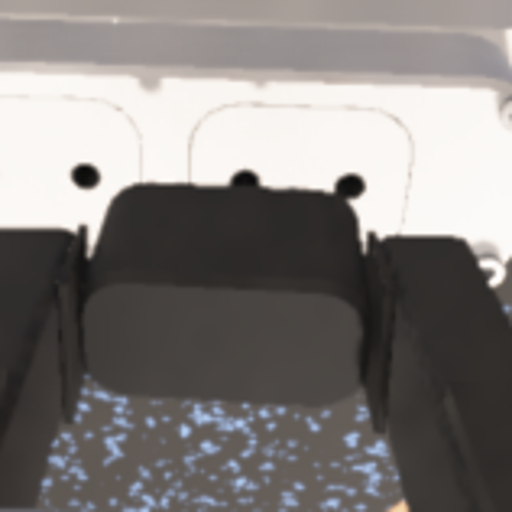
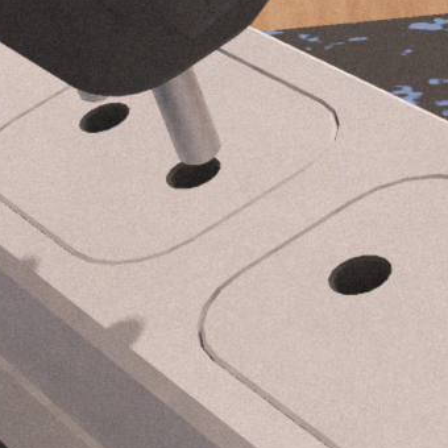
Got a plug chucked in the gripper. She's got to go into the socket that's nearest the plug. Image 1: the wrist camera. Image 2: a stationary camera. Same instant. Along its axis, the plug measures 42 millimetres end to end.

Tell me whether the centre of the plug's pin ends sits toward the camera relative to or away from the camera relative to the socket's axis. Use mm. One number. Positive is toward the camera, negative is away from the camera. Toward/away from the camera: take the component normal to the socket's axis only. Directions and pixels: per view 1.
4.3

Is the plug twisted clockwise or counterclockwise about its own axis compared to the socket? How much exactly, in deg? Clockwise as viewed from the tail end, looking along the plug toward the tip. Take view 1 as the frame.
counterclockwise, 1°

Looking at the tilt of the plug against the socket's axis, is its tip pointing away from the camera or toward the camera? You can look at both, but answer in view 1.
away

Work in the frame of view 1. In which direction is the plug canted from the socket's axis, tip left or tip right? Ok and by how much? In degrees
right, 2°

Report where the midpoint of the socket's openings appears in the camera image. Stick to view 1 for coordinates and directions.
(297, 184)

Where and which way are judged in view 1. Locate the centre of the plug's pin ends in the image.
(235, 192)

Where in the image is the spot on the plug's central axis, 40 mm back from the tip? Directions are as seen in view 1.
(221, 338)

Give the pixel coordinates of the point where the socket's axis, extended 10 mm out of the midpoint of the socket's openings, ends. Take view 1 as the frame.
(300, 215)

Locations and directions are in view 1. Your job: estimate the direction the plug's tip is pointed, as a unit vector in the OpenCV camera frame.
[0.10, -0.46, 0.88]

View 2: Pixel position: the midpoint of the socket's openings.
(147, 144)

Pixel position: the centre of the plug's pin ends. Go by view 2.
(148, 122)

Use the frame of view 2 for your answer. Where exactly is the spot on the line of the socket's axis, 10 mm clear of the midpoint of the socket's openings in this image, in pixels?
(118, 67)

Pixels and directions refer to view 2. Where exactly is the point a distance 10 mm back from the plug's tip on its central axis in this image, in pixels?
(117, 42)

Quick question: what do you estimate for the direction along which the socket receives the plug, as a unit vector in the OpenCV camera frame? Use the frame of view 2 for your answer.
[0.36, 0.79, 0.49]

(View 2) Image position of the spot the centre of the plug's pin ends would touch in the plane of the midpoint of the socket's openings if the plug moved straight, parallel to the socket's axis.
(175, 194)

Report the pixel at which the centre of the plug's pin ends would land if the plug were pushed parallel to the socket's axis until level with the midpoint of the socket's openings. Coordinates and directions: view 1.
(236, 166)
